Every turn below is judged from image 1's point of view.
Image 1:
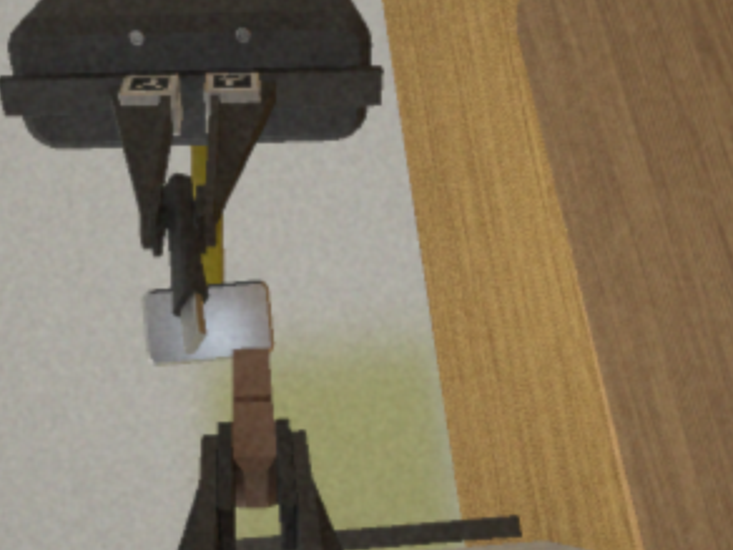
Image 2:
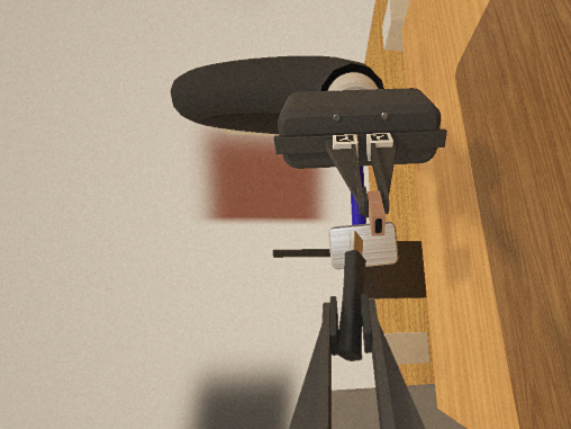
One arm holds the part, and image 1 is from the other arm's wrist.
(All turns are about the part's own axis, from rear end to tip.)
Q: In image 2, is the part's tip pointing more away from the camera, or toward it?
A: Away
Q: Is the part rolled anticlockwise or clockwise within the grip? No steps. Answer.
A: Clockwise
